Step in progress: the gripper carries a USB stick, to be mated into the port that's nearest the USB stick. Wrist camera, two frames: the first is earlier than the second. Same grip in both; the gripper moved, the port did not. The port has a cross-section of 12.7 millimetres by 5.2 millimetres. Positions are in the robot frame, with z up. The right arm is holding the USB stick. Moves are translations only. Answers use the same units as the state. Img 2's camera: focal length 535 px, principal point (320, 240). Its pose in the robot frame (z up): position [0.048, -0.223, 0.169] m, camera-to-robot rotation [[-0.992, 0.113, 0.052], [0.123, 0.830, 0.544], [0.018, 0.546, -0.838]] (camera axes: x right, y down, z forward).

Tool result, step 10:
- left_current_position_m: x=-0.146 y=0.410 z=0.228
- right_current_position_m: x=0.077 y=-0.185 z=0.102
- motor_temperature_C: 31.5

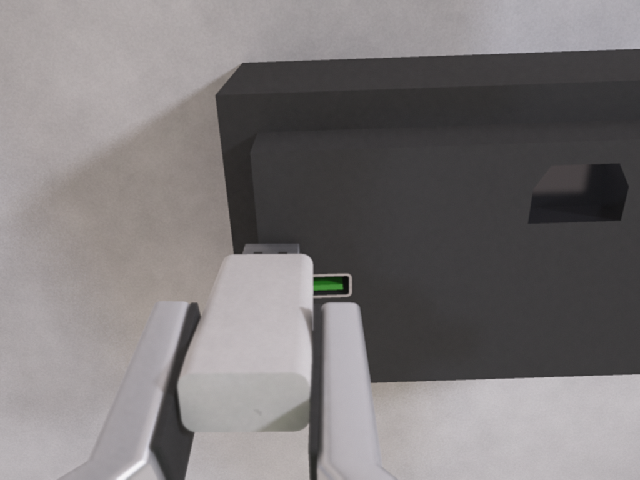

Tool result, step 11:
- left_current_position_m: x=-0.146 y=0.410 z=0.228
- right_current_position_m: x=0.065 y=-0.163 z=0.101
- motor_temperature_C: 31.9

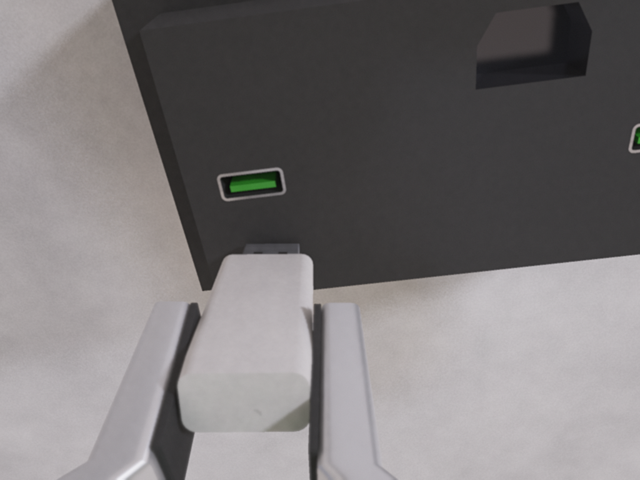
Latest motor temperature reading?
31.9 C
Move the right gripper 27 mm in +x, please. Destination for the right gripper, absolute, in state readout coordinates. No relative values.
x=0.092 y=-0.163 z=0.101
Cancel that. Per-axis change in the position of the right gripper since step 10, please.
x=-0.012 y=0.022 z=-0.001
